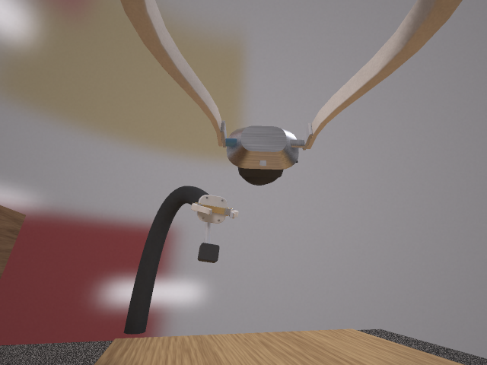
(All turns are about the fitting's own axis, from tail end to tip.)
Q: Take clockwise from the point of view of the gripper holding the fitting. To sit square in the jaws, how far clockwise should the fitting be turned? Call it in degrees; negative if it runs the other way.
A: 0
